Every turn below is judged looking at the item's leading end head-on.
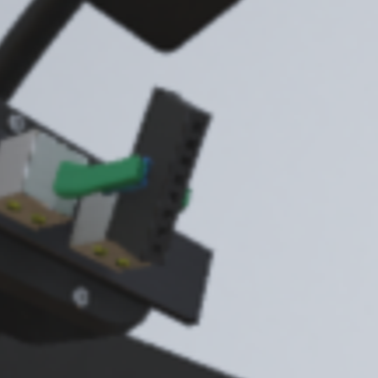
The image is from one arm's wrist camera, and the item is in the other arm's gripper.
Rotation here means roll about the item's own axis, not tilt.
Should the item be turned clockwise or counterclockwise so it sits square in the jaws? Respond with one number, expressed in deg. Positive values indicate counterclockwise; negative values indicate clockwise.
-14
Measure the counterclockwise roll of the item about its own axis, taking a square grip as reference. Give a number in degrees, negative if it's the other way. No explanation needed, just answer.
14
